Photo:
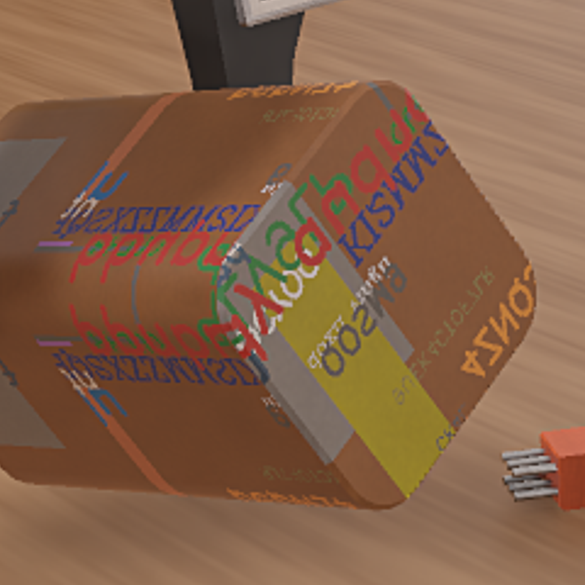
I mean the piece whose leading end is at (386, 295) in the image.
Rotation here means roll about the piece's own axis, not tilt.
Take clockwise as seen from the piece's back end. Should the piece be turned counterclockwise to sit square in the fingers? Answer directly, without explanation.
Yes
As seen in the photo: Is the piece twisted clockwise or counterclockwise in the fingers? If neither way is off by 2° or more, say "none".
Counterclockwise
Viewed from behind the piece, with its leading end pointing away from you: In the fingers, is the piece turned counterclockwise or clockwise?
Clockwise
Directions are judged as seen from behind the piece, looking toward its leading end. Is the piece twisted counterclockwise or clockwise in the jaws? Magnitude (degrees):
31° clockwise
